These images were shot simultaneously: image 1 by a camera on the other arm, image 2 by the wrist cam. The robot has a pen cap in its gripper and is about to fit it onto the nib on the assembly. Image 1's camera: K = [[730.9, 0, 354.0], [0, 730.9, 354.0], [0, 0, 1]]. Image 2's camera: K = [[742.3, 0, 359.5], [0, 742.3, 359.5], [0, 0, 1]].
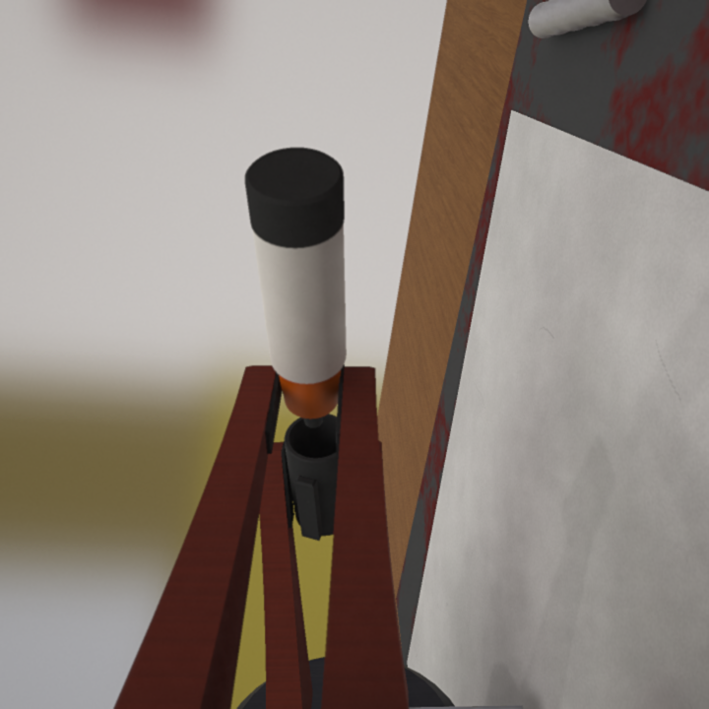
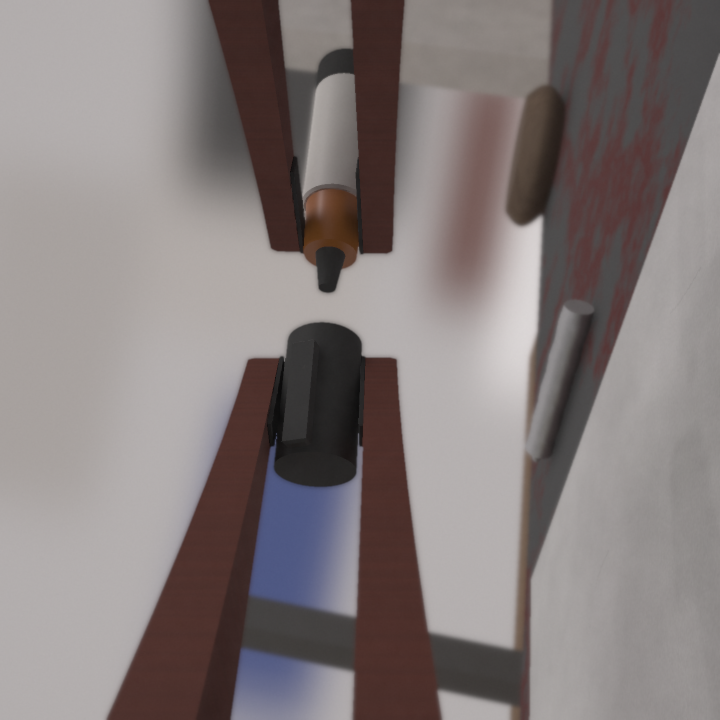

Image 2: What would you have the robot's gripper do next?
Tilt the pen cap's rear end 6° away from the viewer, pivoting on its leading end. Shift the pen cap 1 mm to the left and 4 mm toward the viewer. Then slide it straight on.
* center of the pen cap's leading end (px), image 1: [317, 436]
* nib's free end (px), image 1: [313, 420]
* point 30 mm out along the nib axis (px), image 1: [319, 491]
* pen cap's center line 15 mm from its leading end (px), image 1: [321, 475]
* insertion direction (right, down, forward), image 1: [-0.01, -0.67, -0.74]
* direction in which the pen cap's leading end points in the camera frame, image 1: [-0.03, -0.75, -0.67]
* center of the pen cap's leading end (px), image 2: [324, 343]
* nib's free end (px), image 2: [327, 288]
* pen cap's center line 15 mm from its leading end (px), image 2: [320, 404]
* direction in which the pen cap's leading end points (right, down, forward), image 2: [0.04, -0.84, 0.55]
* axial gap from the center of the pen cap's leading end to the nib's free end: 11 mm
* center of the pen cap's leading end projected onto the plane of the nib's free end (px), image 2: [329, 298]
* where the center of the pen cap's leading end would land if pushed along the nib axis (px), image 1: [315, 407]
